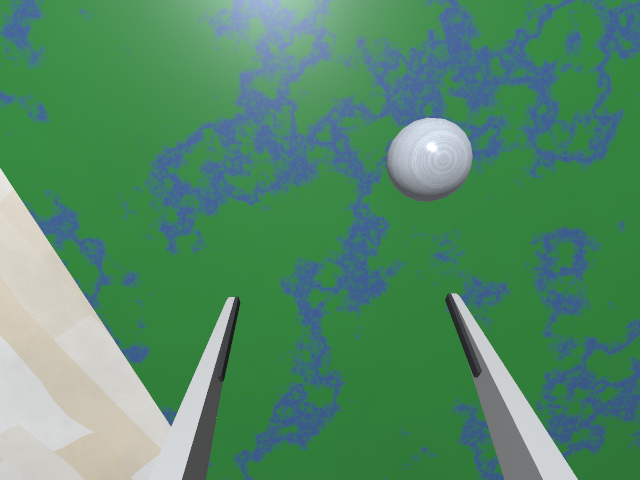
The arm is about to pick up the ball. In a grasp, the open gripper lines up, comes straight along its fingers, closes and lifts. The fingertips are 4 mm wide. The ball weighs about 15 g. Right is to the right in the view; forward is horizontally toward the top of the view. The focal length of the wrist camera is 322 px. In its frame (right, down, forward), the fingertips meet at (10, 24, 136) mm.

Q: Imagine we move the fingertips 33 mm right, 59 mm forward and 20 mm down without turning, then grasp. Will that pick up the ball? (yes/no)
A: yes

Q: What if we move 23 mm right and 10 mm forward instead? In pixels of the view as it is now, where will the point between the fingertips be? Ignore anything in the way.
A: (399, 275)

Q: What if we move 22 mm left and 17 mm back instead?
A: (291, 335)

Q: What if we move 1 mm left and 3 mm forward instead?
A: (341, 291)
